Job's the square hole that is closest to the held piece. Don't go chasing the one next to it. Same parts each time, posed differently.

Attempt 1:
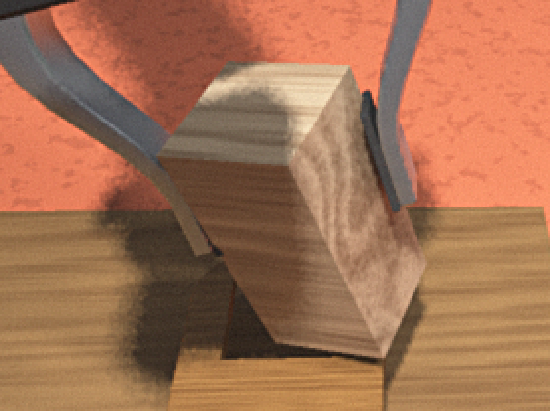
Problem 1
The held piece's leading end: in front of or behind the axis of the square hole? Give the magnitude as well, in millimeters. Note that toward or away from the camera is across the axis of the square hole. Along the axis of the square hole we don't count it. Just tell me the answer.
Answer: 6.0 mm in front
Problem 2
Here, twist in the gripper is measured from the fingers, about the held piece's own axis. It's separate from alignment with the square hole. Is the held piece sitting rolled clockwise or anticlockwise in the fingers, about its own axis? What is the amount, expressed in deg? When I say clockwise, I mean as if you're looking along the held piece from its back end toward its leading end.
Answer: 26° clockwise
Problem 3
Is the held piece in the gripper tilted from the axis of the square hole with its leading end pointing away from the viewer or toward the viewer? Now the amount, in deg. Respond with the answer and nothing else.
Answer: 1° away
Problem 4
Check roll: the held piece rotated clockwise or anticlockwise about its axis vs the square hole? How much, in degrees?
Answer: 22° clockwise
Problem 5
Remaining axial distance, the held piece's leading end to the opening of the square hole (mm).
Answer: 7.1 mm

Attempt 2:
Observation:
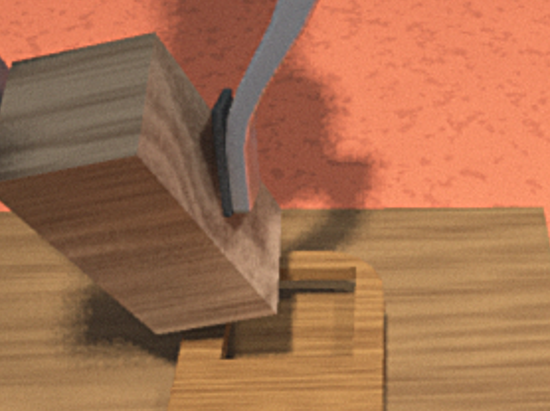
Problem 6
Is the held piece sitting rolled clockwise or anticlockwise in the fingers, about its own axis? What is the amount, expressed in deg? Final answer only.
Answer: 2° anticlockwise
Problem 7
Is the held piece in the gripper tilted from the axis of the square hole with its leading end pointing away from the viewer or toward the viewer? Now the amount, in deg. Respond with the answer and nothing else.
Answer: 11° away
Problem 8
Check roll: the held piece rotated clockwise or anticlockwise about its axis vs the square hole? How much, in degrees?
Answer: 1° clockwise
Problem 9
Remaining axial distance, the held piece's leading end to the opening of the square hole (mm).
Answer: 16.6 mm

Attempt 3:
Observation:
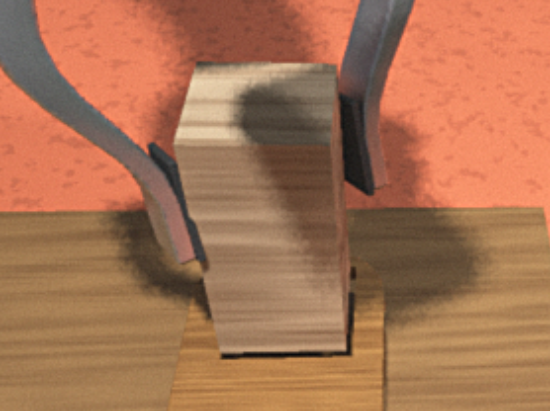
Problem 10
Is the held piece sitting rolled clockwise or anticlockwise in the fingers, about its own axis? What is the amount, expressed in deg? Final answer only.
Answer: 32° clockwise
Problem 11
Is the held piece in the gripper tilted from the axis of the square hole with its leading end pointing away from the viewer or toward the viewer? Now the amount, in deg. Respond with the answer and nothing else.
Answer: 0°
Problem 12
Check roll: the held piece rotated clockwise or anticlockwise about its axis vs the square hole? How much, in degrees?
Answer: 0°
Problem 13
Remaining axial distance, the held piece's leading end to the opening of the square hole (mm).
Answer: 1.8 mm

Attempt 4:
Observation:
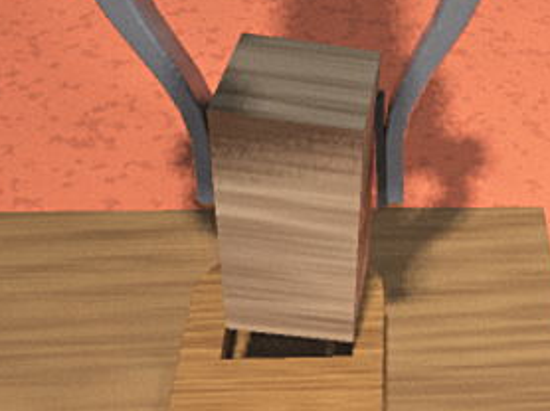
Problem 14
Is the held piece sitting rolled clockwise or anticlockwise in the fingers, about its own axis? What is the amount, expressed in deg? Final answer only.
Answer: 6° clockwise
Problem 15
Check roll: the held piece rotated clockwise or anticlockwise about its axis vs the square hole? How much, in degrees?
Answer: 6° clockwise
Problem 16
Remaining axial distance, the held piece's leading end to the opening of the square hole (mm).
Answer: 8.0 mm

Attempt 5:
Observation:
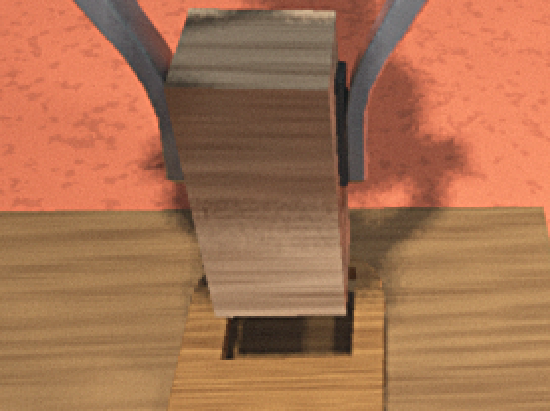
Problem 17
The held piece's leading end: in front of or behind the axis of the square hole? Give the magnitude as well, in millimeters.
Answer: 0.0 mm
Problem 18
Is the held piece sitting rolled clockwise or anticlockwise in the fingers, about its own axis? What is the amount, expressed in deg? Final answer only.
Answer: 0°
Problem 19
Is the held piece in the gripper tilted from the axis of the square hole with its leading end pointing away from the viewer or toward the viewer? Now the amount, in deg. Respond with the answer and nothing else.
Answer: 0°
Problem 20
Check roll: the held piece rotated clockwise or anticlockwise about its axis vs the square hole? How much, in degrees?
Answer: 0°
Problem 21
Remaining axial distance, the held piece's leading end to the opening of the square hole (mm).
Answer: 16.6 mm
